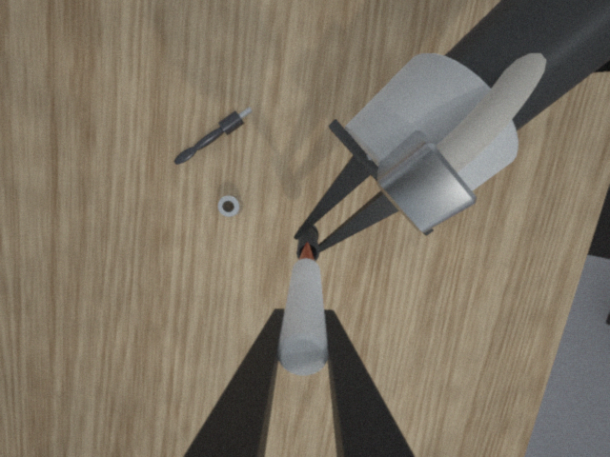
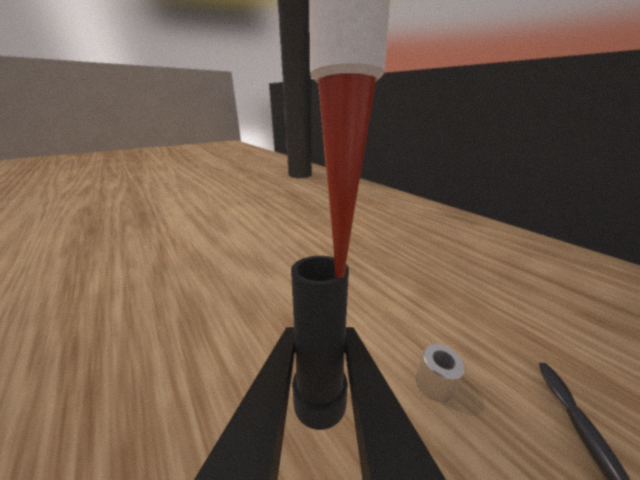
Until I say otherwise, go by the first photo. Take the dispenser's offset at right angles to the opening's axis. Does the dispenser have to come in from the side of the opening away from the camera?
No
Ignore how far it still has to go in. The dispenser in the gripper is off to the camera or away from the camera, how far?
To the camera, 6.2 mm.
